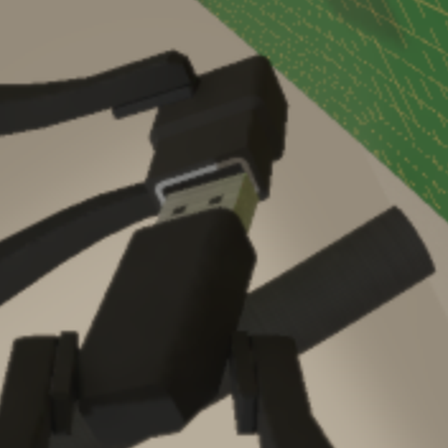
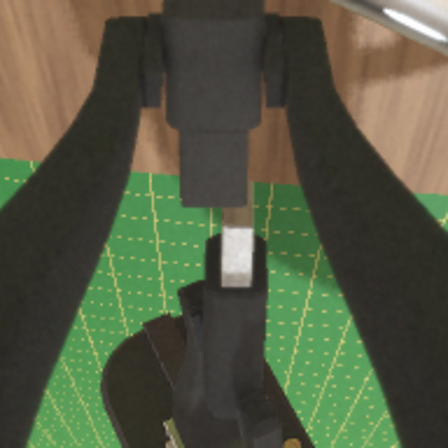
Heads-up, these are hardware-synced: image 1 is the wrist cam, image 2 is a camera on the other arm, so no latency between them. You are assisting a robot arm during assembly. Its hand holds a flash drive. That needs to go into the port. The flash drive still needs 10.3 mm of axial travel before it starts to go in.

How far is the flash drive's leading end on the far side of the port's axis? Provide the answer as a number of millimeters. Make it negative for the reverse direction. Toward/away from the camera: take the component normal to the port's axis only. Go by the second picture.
4
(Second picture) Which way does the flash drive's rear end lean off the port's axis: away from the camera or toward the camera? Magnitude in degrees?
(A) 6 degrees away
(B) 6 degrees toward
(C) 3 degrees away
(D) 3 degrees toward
B
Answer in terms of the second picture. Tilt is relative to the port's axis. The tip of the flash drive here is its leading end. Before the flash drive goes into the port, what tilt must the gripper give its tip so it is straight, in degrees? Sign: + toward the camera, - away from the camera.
+6°
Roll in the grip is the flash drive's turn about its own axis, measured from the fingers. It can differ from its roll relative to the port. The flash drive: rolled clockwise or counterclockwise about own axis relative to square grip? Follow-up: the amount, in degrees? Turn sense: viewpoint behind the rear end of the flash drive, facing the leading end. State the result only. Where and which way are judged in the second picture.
counterclockwise, 26 degrees
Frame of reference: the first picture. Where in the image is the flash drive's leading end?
[213, 196]
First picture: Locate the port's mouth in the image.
[206, 189]
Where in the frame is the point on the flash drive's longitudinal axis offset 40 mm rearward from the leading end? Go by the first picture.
[138, 394]
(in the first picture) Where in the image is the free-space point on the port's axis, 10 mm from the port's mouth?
[199, 224]
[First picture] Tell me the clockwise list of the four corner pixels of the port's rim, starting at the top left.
[159, 188], [240, 161], [253, 191], [173, 216]
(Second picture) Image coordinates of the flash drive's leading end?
[237, 201]
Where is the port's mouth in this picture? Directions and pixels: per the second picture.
[213, 166]
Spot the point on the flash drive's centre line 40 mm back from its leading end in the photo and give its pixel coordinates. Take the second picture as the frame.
[232, 382]
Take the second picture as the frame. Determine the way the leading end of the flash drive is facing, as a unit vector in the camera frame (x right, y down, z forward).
[0.01, -0.91, -0.42]
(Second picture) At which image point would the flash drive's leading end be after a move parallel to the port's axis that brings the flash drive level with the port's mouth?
[238, 149]
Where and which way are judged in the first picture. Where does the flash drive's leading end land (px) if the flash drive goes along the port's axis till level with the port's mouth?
[220, 161]
